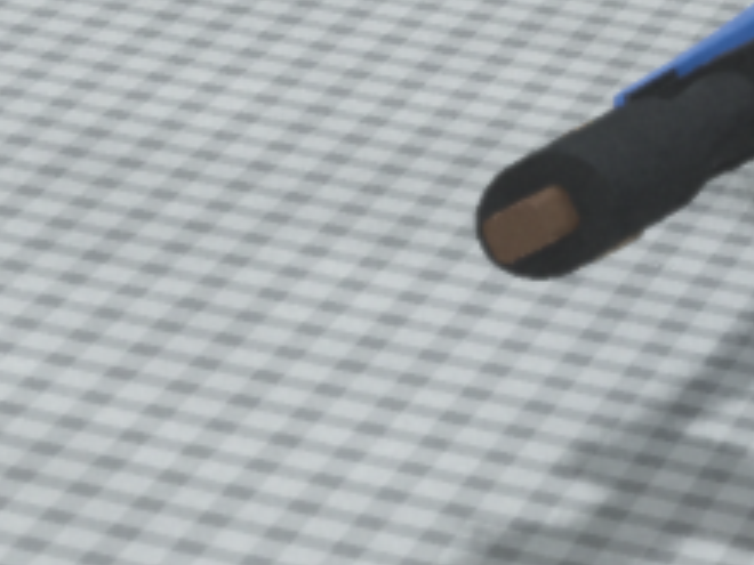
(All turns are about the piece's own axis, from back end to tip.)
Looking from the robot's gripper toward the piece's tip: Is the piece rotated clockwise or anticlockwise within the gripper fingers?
clockwise
